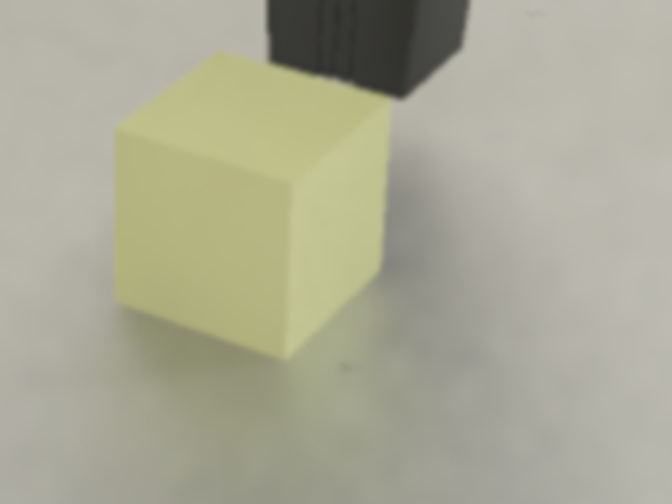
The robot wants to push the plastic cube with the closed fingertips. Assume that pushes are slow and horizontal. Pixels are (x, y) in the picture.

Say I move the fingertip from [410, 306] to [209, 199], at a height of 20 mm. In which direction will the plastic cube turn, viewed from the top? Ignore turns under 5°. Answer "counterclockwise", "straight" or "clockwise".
clockwise
